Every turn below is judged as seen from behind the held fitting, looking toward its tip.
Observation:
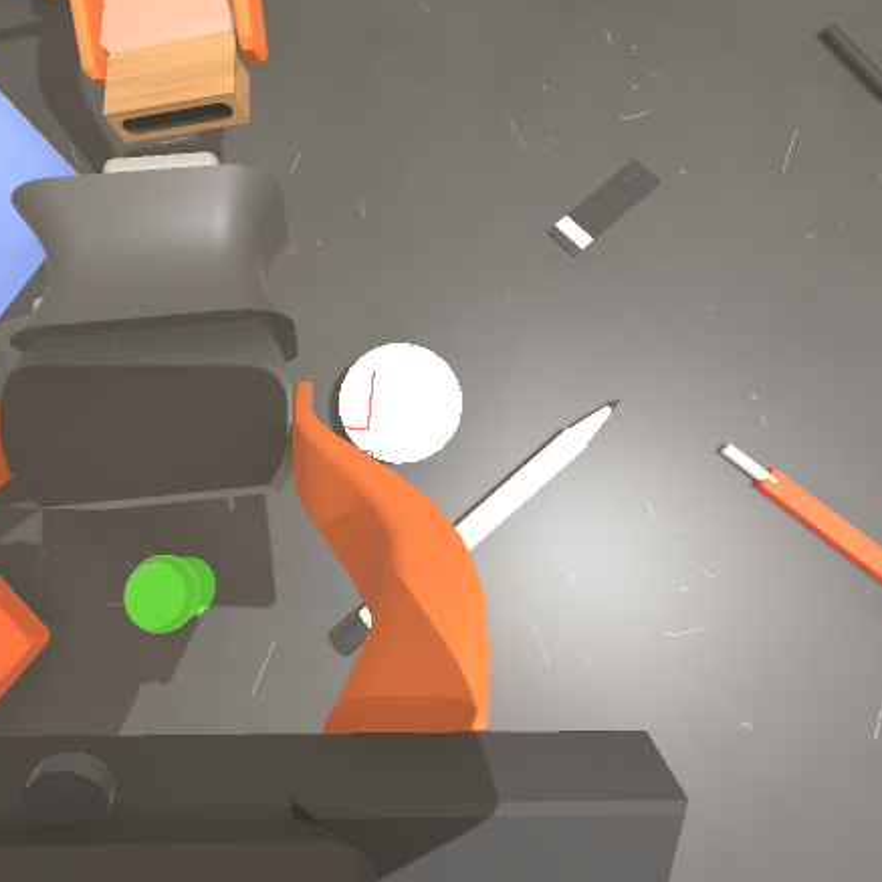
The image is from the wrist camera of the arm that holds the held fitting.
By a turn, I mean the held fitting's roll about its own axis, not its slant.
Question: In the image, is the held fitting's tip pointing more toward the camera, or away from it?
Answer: away
